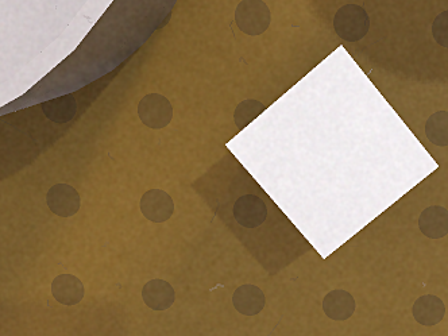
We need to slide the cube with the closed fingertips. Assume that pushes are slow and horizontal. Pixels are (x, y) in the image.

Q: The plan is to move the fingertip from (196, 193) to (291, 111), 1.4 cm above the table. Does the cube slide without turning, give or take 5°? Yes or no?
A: No
